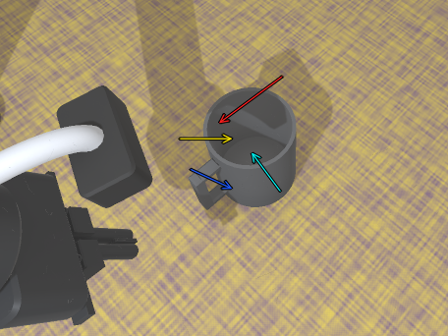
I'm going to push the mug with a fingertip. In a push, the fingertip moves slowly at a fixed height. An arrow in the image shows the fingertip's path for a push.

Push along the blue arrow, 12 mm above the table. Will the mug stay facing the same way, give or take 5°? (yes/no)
no
